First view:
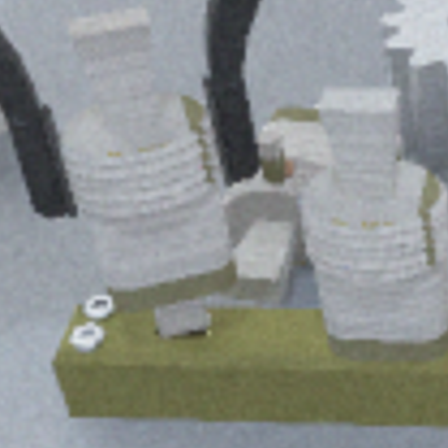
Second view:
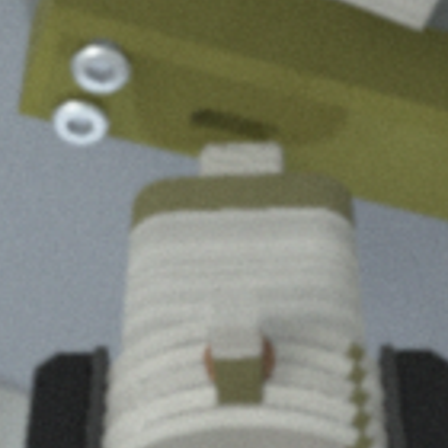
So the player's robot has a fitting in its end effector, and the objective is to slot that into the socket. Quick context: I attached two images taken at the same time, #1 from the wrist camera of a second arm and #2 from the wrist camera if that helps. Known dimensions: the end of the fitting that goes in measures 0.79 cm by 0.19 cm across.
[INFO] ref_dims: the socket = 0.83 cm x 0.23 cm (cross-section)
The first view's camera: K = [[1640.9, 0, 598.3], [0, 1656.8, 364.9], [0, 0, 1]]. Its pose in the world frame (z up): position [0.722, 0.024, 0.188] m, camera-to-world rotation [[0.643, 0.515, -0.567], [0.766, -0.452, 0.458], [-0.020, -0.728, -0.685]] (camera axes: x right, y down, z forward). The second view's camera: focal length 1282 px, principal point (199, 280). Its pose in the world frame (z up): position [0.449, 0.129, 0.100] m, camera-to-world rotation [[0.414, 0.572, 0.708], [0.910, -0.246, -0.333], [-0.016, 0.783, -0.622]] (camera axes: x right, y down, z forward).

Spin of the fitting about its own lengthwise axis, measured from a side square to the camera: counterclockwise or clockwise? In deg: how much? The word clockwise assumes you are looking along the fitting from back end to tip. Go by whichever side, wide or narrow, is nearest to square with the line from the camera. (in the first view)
Can't tell exactly from this view: probably between 20° clockwise and 12° counterclockwise. I'd look again from closer, or from another side.
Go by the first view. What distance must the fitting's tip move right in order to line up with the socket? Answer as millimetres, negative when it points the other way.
-0.5
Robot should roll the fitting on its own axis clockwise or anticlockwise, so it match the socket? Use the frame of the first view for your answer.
clockwise
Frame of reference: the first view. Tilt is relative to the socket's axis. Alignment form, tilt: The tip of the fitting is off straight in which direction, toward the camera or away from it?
The tip is off straight by 3° toward the camera.
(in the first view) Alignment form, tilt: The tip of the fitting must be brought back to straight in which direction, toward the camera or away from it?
The tip must be brought back 3° away from the camera.
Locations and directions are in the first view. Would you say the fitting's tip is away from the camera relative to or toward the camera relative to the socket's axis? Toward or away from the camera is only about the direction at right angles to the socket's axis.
Toward
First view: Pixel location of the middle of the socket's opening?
(181, 330)
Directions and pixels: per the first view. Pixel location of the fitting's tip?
(185, 328)
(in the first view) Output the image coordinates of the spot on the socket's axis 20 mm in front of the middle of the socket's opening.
(156, 231)
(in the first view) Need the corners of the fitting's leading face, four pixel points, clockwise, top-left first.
(159, 331), (208, 319), (210, 326), (161, 338)
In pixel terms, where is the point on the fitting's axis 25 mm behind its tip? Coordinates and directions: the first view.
(151, 196)
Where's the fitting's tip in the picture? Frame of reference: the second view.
(241, 151)
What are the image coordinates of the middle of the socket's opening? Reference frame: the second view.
(235, 128)
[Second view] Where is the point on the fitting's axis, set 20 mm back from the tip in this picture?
(243, 312)
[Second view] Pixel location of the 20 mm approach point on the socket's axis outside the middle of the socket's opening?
(235, 296)
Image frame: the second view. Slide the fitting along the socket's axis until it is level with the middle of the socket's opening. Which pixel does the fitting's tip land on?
(241, 140)
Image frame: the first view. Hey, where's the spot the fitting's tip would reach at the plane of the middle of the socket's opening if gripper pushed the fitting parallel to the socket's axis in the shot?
(186, 335)
